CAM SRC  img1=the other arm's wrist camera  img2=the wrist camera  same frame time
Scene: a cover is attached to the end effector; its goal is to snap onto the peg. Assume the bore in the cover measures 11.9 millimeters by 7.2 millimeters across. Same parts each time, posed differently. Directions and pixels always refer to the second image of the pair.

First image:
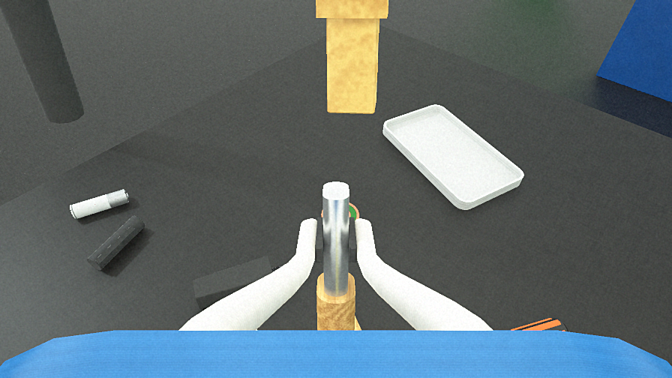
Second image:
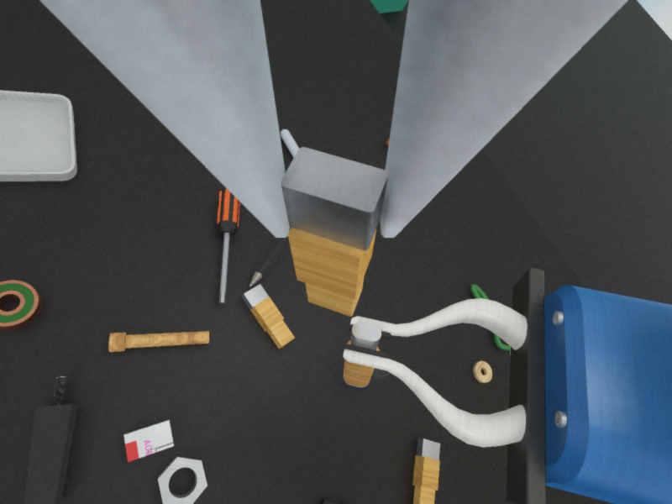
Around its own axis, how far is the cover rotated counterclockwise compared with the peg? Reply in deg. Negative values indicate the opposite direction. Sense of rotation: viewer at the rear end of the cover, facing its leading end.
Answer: -7

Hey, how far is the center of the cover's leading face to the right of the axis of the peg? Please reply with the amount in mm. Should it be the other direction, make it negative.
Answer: -13

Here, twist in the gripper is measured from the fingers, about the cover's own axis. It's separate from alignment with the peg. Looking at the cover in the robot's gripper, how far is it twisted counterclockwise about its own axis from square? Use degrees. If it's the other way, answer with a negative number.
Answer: -20

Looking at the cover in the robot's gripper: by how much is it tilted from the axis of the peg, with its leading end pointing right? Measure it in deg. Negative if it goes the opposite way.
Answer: 0

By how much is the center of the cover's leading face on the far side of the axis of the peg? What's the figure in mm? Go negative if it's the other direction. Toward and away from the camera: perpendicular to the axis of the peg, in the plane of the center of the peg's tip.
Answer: 6

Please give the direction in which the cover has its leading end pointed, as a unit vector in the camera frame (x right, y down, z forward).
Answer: [0.00, 0.48, 0.88]

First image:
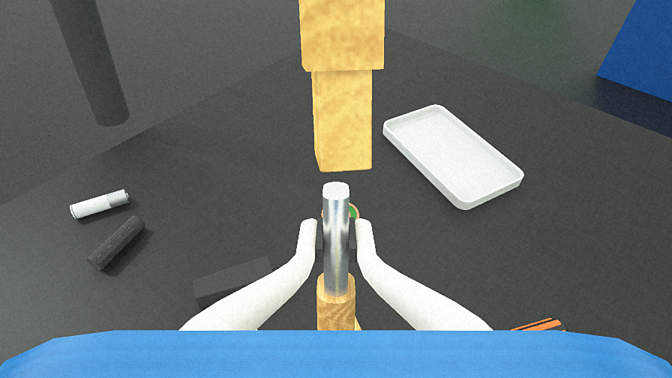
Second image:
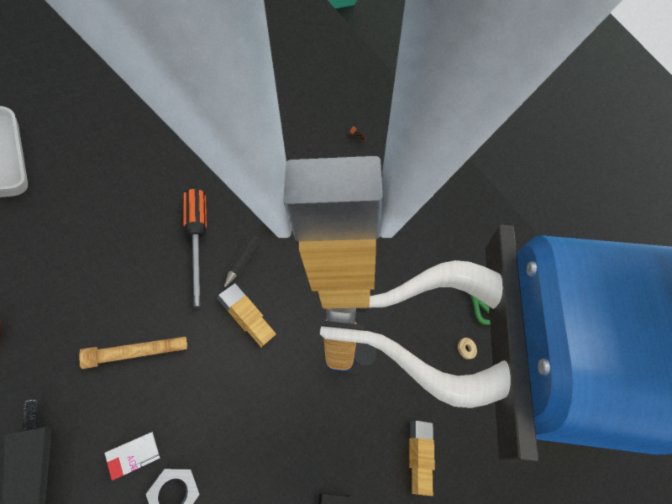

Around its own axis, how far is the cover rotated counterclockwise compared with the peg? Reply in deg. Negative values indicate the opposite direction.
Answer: 7

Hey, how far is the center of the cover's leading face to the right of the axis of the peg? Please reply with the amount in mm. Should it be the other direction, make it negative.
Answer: 1

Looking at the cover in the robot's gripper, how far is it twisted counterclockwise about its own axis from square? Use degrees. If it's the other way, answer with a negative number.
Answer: 0

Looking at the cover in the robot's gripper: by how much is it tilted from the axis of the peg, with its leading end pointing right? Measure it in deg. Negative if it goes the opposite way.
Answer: 4

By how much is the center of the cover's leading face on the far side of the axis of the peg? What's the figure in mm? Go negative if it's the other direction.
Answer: 1

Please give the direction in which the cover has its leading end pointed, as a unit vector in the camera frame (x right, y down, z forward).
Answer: [0.07, 0.46, 0.88]

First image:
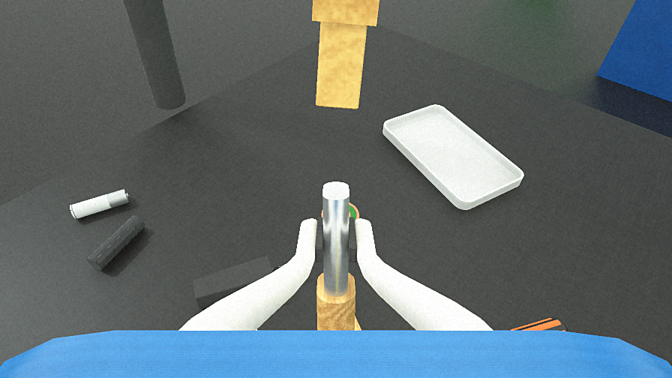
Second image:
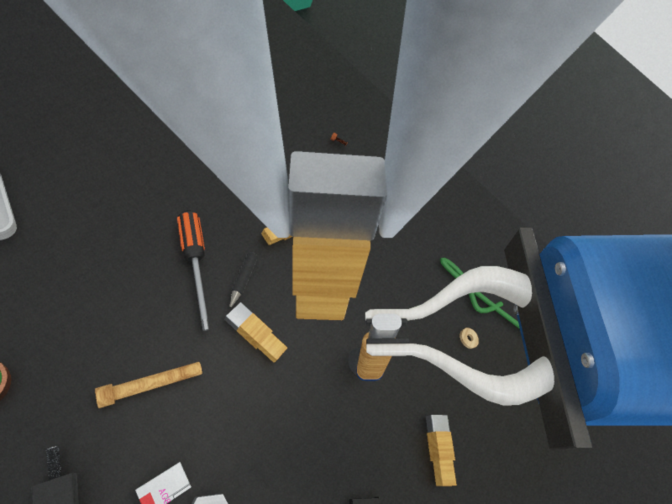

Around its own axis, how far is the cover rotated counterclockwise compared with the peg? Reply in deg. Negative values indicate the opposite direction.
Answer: 0

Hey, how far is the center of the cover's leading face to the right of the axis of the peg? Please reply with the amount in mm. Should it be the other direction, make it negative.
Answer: -24

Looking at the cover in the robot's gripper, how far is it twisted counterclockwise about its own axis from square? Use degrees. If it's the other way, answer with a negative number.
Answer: 0

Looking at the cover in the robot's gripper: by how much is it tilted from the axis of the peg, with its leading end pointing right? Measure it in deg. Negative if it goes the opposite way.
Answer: -5

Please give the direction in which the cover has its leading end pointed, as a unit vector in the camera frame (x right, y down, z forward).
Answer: [-0.09, 0.54, 0.83]

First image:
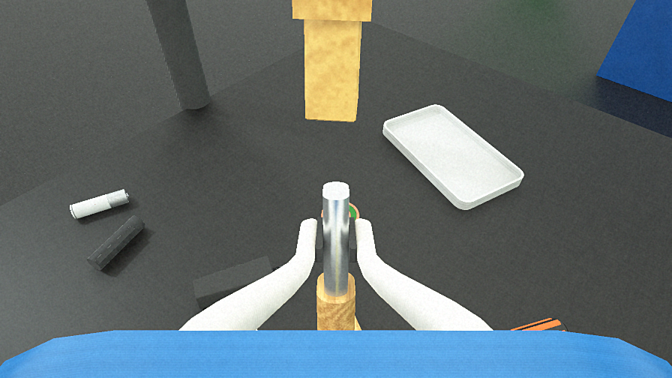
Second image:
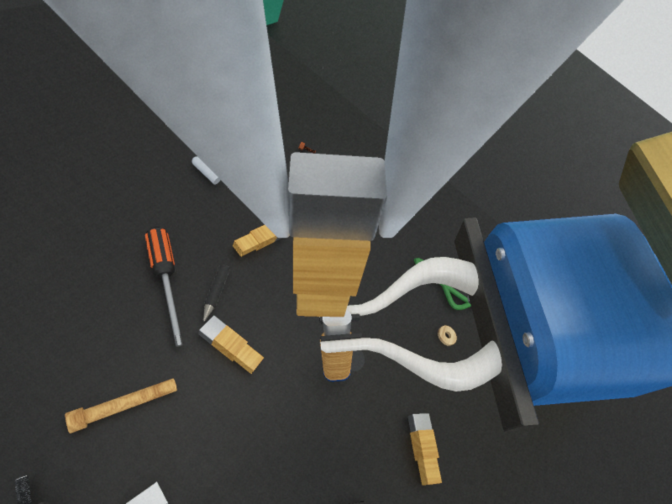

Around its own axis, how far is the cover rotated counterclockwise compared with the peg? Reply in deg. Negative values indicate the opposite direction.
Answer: -4

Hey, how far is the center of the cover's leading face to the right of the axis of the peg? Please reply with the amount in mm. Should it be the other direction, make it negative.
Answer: -6

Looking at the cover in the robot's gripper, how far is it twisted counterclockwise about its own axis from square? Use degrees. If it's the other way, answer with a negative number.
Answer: 0

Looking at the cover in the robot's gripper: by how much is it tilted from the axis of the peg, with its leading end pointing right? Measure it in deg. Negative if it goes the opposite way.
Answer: -5

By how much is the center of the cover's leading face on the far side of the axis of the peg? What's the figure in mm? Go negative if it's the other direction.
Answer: -1

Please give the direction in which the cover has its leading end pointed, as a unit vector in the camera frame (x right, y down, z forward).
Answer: [-0.09, 0.52, 0.85]

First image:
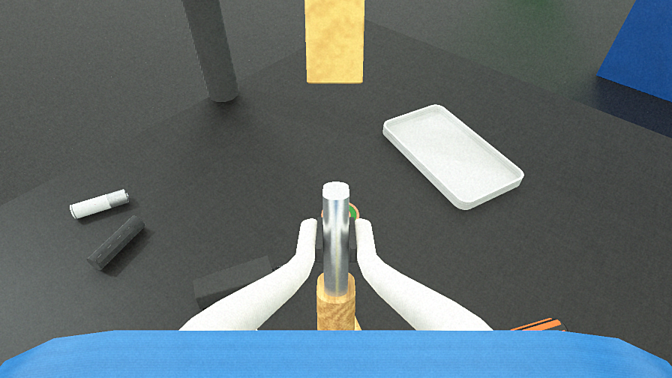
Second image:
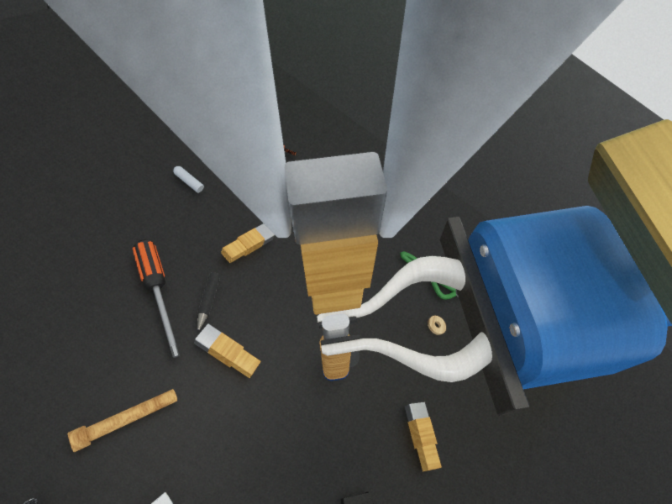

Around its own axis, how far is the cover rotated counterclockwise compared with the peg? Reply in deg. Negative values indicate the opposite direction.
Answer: 0

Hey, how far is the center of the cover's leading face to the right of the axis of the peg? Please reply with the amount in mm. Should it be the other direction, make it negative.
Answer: 0

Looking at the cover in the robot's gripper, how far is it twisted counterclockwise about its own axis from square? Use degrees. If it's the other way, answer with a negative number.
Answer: 9

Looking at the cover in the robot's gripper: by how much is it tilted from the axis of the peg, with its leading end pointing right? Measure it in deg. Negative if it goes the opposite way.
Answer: 0

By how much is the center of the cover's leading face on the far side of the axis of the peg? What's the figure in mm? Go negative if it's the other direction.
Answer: 0

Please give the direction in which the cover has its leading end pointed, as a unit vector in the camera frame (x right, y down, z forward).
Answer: [0.00, 0.49, 0.87]
